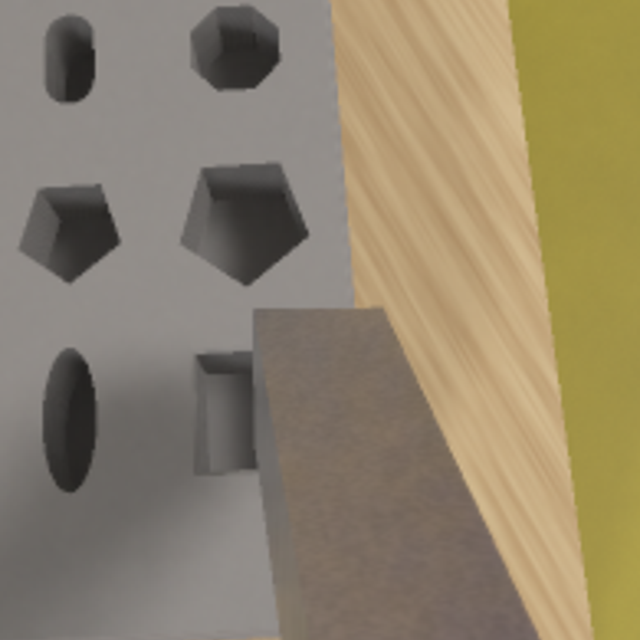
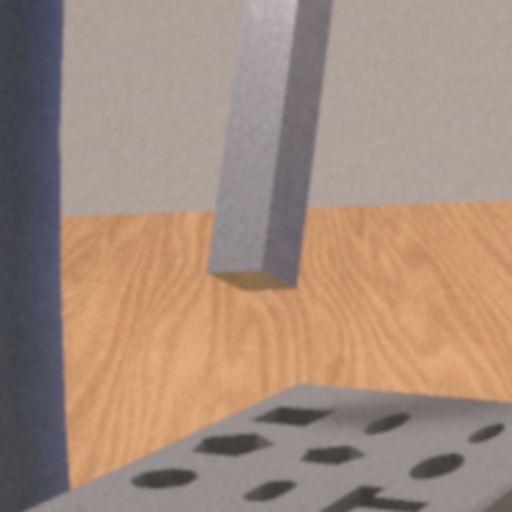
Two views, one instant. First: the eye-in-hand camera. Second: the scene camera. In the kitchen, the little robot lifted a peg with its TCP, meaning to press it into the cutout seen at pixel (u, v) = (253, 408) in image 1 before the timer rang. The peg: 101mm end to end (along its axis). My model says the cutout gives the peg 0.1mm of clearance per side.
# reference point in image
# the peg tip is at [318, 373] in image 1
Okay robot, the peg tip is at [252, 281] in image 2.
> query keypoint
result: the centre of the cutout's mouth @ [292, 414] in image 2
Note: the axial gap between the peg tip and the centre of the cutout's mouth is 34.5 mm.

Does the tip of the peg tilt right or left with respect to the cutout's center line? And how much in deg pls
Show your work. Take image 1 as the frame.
Tip at [318, 373]
50 mm back along its center line: [367, 546]
If it were straight, that would be at [309, 293]
The difference has a component of 49.9 px right
At about 10.43 px/mm, that's 49.9 / 10.43 = 4.8 mm
Its tail end leans asin(4.8 / 50) = 6° that way, so its tip points left
Final answer: Left, 6°

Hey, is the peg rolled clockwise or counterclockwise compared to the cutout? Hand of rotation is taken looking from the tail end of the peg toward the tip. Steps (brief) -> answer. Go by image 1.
Across its tip, its midline runs from [253, 374] to [383, 372]
Matched to the cutout, that would run from [253, 377] to [383, 369]
So it's rolled about 3° clockwise
Final answer: Clockwise

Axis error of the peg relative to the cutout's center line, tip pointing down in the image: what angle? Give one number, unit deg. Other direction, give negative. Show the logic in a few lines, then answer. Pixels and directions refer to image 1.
Tip at [318, 373]
50 mm back along its center line: [367, 546]
If it were straight, that would be at [309, 293]
The difference has a component of 245.7 px down in the image
At about 10.89 px/mm, that's 245.7 / 10.89 = 22.6 mm
Its tail end leans asin(22.6 / 50) = 27° that way, so its tip points up in the image
Final answer: -27

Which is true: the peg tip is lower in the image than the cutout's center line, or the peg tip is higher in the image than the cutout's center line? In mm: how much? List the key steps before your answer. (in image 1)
Tip at [318, 373], cutout at [253, 408]
Gap along the axis ≈ 34.5 mm
Pushed straight in, it lands at [322, 409]
Its miss has a component of 1.6 px down in the image
Scale that way ≈ 7.05 px/mm
Offset = 1.6 / 7.05 = 0.2 mm
Final answer: Lower, 0.2 mm
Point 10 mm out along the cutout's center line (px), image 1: [249, 399]
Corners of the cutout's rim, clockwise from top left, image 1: [194, 353], [305, 347], [313, 465], [198, 471]
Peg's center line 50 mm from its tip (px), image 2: [276, 99]
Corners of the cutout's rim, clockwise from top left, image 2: [246, 420], [280, 403], [336, 409], [304, 426]
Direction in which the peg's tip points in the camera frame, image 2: [-0.08, 0.97, -0.25]
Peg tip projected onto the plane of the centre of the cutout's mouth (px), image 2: [259, 410]
